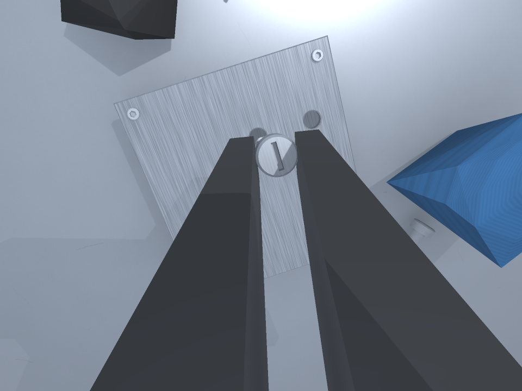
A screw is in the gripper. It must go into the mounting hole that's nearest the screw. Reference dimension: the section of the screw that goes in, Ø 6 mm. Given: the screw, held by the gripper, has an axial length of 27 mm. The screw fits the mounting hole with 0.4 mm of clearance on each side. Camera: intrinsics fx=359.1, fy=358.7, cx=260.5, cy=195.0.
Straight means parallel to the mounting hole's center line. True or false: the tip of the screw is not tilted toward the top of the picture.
True
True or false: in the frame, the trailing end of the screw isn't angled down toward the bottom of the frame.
True
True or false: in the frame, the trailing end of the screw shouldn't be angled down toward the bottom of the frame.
False
